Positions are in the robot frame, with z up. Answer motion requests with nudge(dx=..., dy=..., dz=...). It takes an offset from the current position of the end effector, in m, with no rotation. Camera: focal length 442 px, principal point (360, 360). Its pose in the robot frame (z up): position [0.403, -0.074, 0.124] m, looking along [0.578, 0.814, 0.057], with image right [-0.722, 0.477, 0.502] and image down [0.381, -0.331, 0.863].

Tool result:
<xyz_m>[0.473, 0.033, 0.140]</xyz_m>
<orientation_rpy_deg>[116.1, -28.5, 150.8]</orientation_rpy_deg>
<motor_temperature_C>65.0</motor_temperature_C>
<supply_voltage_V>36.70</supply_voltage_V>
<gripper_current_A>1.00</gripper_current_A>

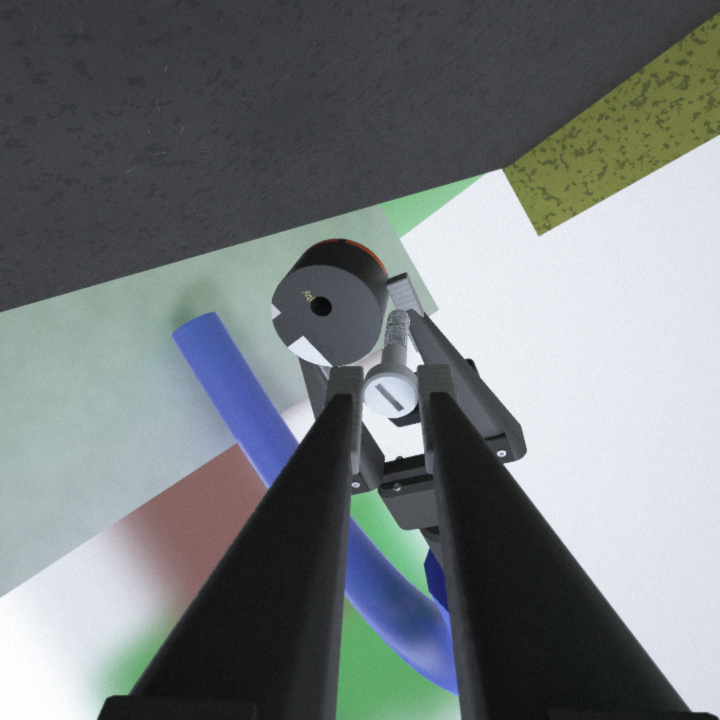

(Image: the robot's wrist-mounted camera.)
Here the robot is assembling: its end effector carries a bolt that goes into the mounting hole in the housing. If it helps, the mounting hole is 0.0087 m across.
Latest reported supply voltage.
36.70 V

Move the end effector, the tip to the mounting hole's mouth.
nudge(dx=0.027, dy=0.001, dz=-0.019)
